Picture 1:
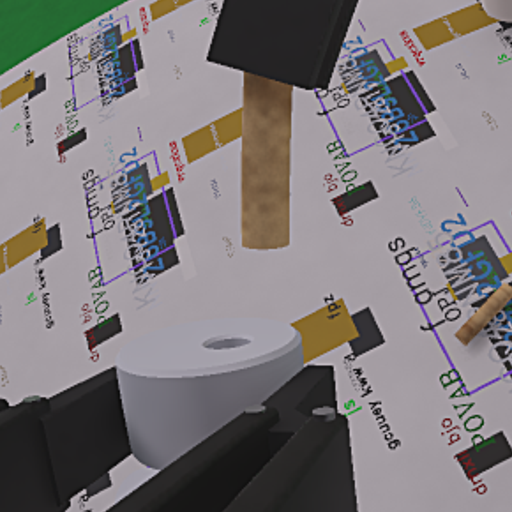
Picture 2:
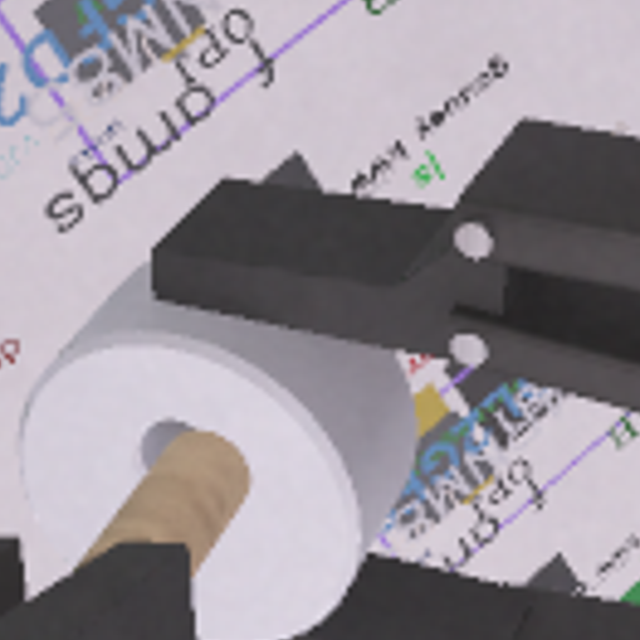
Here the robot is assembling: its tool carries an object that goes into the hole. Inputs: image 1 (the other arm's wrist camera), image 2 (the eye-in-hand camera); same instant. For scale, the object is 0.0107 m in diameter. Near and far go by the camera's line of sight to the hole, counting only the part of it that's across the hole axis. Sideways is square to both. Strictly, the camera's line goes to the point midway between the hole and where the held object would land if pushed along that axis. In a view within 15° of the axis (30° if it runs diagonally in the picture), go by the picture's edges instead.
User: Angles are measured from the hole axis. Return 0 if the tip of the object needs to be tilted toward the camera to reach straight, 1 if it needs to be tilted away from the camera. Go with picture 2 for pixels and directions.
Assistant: 0
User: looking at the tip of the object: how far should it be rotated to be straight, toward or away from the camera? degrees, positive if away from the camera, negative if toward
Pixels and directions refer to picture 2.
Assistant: -5°
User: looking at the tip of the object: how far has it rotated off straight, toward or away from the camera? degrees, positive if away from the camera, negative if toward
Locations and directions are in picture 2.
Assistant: +5°
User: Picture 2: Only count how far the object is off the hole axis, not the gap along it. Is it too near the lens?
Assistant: Yes
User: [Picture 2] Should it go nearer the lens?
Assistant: No
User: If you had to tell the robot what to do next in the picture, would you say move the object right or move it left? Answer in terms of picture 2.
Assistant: I'd say move it left.
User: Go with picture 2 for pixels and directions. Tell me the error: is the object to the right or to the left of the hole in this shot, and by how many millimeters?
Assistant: To the right, 3.5 millimeters
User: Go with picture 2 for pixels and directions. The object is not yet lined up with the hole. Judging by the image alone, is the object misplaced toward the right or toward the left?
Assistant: Toward the right
